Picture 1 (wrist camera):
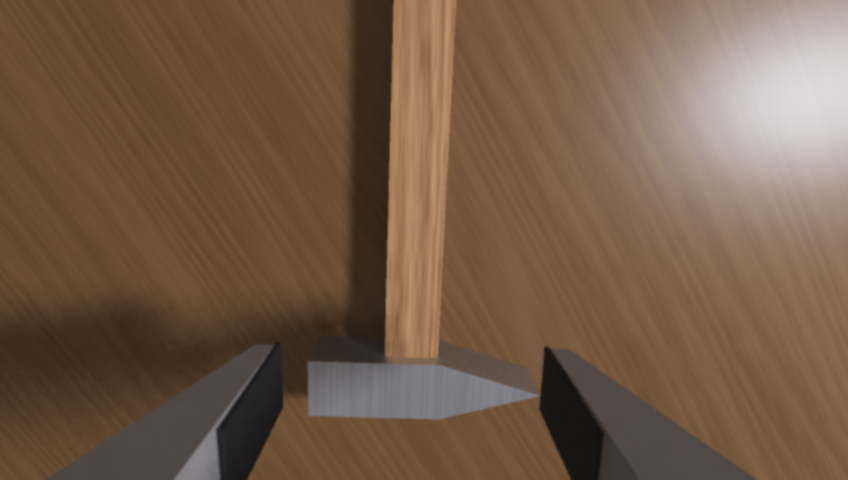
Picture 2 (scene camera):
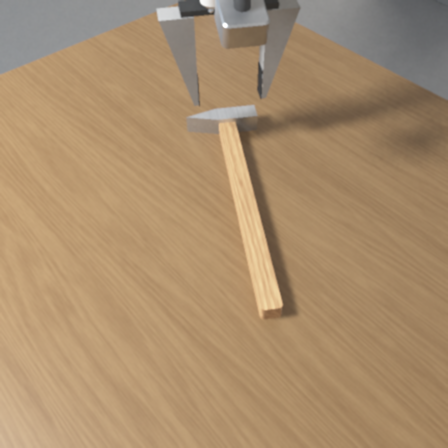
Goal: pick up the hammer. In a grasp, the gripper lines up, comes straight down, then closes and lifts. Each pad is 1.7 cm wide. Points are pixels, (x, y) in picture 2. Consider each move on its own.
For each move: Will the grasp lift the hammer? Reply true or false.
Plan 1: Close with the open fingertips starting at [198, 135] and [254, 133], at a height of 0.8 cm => true
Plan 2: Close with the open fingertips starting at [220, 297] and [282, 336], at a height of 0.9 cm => false
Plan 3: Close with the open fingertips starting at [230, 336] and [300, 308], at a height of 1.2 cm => false
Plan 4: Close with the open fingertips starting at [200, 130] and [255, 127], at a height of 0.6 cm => false
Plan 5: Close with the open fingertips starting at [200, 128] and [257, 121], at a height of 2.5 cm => false
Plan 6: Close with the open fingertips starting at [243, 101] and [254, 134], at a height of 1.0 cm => true
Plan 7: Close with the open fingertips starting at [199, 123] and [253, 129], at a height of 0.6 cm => false
